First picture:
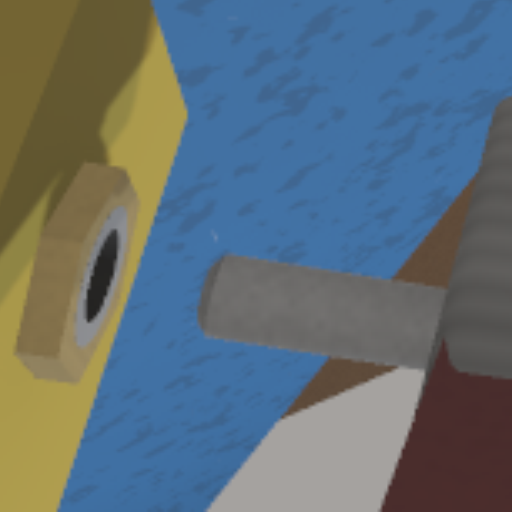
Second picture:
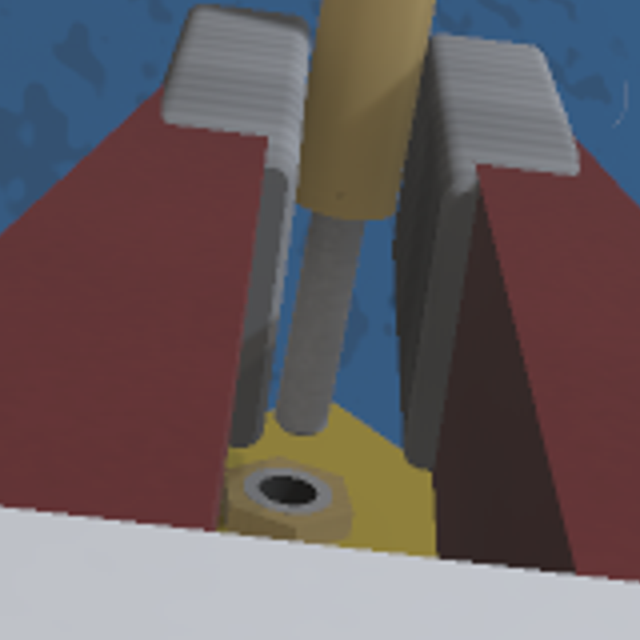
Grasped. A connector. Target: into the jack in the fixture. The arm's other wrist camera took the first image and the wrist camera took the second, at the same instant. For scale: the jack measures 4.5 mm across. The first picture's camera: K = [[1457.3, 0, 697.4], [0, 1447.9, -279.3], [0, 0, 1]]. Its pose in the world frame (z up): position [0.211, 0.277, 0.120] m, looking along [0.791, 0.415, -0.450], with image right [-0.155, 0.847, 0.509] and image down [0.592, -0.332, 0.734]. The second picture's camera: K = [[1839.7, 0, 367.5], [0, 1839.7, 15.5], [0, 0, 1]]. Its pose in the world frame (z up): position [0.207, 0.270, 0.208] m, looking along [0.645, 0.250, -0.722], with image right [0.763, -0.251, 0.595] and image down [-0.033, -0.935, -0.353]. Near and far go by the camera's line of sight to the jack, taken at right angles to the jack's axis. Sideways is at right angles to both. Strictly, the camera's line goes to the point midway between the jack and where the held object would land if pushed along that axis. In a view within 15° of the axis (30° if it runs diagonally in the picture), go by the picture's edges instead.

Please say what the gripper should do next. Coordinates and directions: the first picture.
It's lined up and straight, so slide it straight in.
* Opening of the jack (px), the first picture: (101, 275)
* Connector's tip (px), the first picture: (205, 293)
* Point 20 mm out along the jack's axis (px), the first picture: (494, 333)
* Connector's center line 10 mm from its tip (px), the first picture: (401, 324)
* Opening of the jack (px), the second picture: (287, 490)
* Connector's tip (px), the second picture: (299, 427)
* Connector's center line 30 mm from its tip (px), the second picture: (371, 41)
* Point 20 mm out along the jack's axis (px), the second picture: (328, 242)
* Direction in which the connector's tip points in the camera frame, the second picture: [-0.18, 0.96, 0.22]
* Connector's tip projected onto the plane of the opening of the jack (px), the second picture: (288, 491)
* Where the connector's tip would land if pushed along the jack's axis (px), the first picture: (101, 277)
